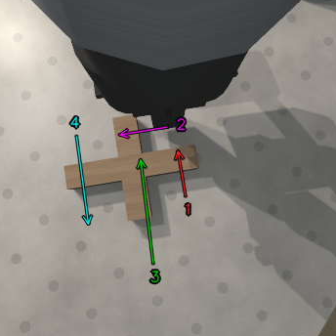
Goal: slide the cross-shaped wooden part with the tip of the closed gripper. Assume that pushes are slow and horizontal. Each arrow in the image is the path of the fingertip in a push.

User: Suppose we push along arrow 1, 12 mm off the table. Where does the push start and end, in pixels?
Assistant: From (185, 196) to (177, 151)

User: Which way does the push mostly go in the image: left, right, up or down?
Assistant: up

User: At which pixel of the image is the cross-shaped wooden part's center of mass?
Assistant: (132, 167)

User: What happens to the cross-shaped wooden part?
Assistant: It slides, and turns counterclockwise by about 25° (seen from above).
